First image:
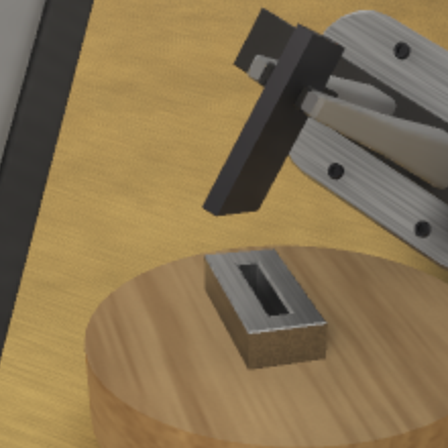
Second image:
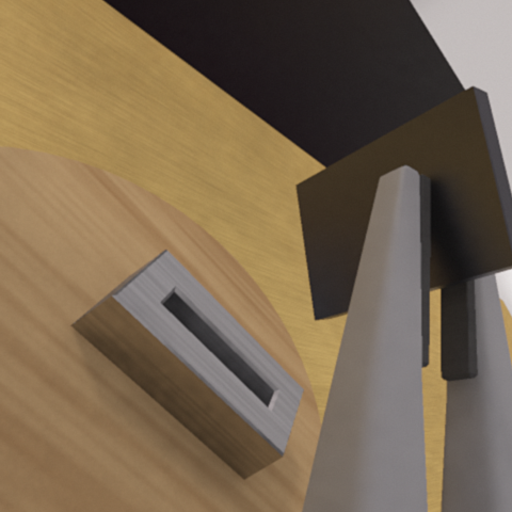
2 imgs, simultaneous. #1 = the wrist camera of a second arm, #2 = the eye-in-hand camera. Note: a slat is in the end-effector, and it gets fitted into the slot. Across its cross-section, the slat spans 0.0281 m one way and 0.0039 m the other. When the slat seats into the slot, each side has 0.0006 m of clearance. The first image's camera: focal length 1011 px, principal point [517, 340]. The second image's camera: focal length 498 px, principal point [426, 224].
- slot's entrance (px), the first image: [263, 286]
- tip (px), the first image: [231, 209]
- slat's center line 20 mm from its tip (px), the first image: [270, 135]
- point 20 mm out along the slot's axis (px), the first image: [263, 214]
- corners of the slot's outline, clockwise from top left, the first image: [237, 263], [257, 261], [290, 312], [269, 314]
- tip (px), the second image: [312, 251]
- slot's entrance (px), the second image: [224, 349]
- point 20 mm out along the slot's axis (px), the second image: [302, 297]
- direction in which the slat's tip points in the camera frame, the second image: [-0.75, 0.29, 0.59]
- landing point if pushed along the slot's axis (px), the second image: [225, 310]
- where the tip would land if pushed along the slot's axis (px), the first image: [231, 298]

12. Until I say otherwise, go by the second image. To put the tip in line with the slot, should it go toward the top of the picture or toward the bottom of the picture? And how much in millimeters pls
6.6 mm down

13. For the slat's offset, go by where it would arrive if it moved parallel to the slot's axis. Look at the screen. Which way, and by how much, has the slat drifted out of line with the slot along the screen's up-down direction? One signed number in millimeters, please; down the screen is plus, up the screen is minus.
-6.6 mm

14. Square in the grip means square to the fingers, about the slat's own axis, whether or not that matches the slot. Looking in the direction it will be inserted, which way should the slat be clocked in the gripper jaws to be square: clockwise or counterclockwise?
Clockwise

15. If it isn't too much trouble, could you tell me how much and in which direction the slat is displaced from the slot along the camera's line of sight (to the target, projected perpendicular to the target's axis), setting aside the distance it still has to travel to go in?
7.6 mm away from the camera

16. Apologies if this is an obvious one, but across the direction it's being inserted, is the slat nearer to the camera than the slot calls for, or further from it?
further

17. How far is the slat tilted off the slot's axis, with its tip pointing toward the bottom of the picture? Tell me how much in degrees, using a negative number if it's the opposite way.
-9

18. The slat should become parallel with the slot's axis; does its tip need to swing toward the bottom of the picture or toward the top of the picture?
down

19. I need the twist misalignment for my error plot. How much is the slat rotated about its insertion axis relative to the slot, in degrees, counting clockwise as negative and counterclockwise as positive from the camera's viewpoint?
-39°

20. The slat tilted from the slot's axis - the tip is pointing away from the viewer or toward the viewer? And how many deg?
27 deg away

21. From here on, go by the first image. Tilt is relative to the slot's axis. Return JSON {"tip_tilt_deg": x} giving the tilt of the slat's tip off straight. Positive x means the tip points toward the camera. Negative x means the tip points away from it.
{"tip_tilt_deg": 10}

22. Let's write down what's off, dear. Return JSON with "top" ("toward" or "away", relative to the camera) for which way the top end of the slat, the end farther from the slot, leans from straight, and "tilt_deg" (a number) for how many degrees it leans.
{"top": "away", "tilt_deg": 10}

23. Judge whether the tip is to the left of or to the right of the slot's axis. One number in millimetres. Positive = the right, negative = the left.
-7.6

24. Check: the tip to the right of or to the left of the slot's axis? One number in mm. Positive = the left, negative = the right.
+7.6
